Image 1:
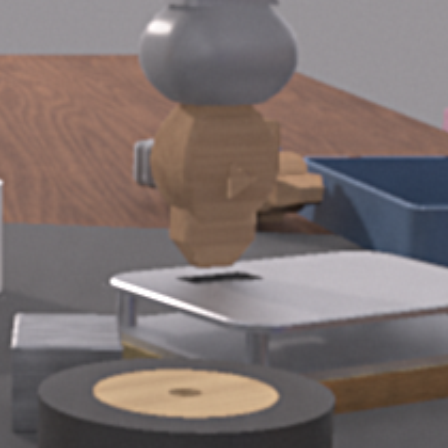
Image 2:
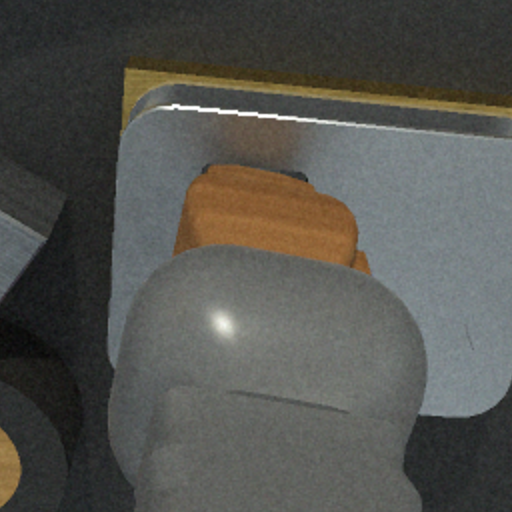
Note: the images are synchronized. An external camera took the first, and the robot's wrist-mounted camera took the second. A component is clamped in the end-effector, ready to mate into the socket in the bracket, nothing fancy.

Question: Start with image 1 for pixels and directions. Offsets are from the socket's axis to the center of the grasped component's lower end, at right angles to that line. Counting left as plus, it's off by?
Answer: 2 mm

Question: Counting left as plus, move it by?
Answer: -2 mm

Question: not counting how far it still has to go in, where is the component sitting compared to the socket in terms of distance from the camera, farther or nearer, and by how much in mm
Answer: farther, 3 mm

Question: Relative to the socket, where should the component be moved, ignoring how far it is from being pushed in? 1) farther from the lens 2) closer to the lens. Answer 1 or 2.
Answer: 2
